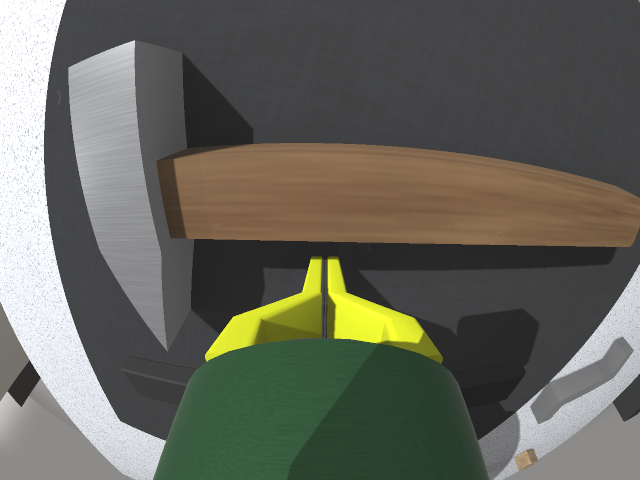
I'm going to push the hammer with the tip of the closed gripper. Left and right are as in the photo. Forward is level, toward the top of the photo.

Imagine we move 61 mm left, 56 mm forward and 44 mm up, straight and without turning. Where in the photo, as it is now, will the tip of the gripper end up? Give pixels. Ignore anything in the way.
(74, 181)

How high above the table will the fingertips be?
52 mm

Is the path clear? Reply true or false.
false
